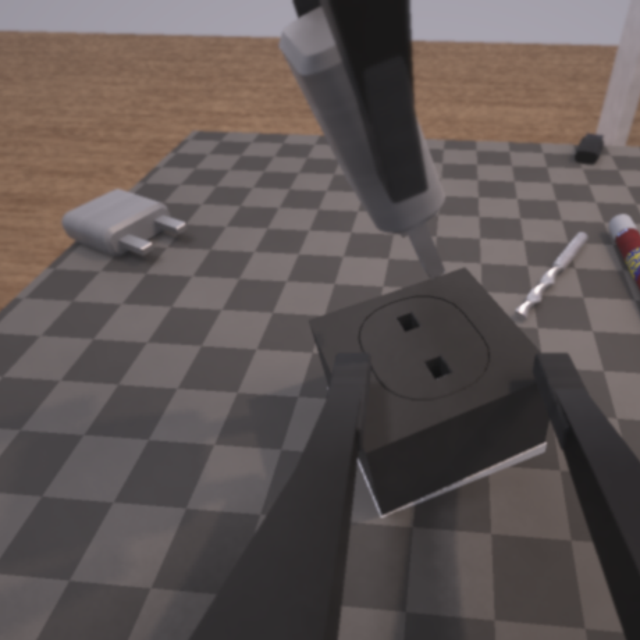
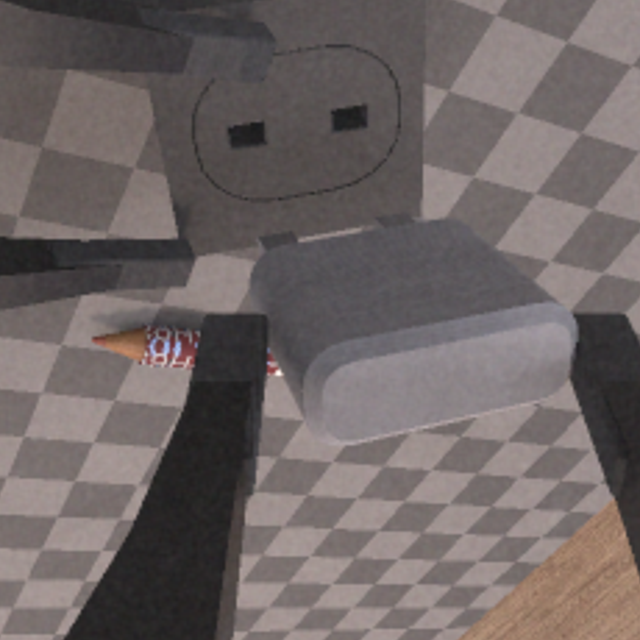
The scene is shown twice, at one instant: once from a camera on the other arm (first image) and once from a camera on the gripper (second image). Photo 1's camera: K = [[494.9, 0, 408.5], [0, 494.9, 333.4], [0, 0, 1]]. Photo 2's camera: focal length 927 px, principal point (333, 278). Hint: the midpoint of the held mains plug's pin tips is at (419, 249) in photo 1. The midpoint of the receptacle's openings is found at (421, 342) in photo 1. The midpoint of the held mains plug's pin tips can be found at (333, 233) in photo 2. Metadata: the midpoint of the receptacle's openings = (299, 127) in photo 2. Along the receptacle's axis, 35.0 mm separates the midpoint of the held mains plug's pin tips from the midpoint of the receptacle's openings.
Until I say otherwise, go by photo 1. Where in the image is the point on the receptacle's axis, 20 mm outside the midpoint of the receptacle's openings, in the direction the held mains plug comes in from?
(417, 293)
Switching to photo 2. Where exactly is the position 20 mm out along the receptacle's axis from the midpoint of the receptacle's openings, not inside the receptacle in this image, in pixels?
(319, 181)
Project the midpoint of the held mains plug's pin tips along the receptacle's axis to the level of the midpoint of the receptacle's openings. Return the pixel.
(296, 132)
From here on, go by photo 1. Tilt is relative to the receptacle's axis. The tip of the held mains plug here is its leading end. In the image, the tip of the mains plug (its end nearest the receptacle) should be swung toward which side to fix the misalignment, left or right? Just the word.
left
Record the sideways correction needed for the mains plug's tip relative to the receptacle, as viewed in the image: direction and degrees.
Left, 16°
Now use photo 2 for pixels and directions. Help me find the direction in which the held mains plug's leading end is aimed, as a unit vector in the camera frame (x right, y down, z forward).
[-0.29, -0.40, 0.87]
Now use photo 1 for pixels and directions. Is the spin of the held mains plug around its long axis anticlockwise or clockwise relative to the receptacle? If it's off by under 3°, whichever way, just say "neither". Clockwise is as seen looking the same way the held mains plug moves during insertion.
Clockwise
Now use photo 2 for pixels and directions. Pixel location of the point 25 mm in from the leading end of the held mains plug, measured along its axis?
(378, 290)
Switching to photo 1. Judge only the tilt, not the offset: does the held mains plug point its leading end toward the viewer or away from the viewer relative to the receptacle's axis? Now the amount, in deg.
1° away
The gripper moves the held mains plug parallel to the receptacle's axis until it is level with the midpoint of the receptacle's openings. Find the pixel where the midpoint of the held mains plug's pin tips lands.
(426, 343)
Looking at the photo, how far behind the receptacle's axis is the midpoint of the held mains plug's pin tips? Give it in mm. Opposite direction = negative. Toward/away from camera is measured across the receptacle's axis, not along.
-0.2
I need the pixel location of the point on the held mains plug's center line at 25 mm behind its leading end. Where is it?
(381, 164)
